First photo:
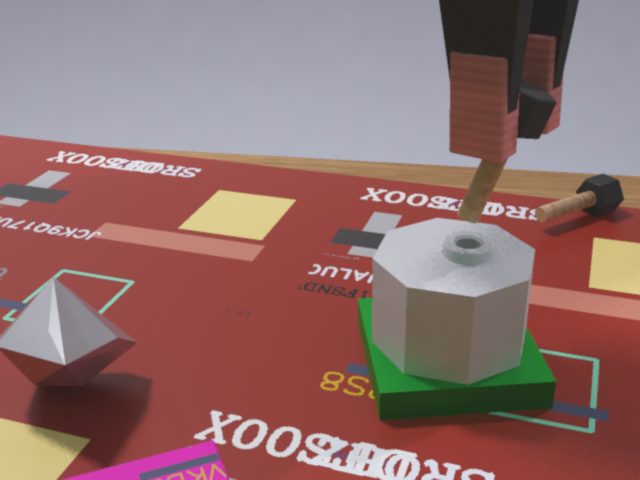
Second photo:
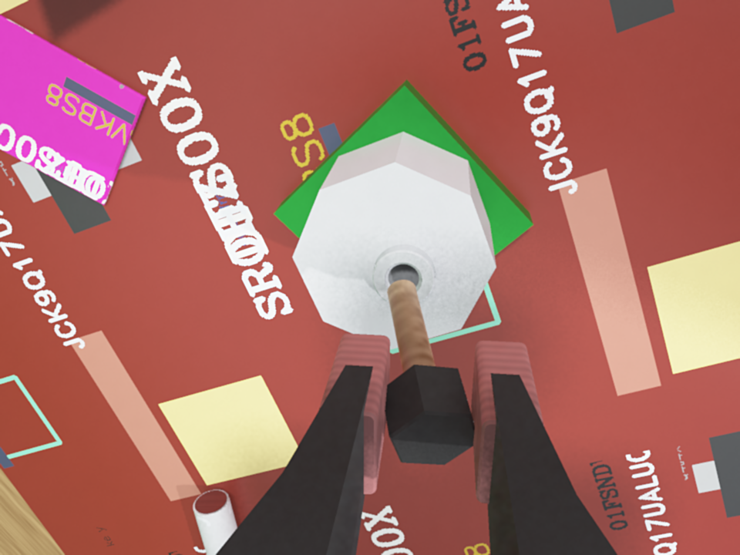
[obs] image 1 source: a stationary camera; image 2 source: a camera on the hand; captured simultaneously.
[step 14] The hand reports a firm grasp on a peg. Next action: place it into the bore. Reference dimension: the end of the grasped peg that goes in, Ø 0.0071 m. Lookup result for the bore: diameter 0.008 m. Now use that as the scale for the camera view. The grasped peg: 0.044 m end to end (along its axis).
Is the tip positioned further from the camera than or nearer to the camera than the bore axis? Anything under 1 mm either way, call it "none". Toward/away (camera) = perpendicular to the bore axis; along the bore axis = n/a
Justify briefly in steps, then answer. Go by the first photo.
The first photo: tip at (467, 217), bore at (468, 241)
The second photo: tip at (401, 291), bore at (403, 279)
Let g be the gap along the axis, d the offset away from the first photo's camera, and s the offset to the right in the first photo
s ≈ -0.8 mm
In the first photo it looks 7.7 mm out along the axis: 0.89 g + 0.46 d = 7.7
In the second photo it looks 0.0 mm across the axis (right is positive): 0.81 d + 0.58 s = 0.0
Solving: g = 8.4 mm, d = 0.6 mm
Final answer: none
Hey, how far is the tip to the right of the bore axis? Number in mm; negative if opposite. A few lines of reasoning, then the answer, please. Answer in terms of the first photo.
Tip at (467, 217), bore at (468, 241)
Gap along the axis ≈ 8.4 mm
Pushed straight in, it lands at (465, 240)
Its miss has a component of 2.4 px to the left
Scale that way ≈ 3.18 px/mm
Offset = 2.4 / 3.18 = 0.8 mm
Final answer: -0.8
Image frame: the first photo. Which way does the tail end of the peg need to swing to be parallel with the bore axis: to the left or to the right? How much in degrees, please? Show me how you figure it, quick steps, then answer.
Tip at (467, 217)
30 mm back along its center line: (507, 131)
If it were straight, that would be at (474, 126)
The difference has a component of 33.8 px to the right
At about 3.42 px/mm, that's 33.8 / 3.42 = 9.9 mm
Its tail end leans asin(9.9 / 30) = 19° that way, so its tip points to the left
Final answer: 19° left
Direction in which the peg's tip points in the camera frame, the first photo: [-0.32, 0.84, 0.44]
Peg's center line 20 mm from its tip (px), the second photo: (415, 350)
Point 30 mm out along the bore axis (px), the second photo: (394, 339)
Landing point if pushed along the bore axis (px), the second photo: (403, 276)
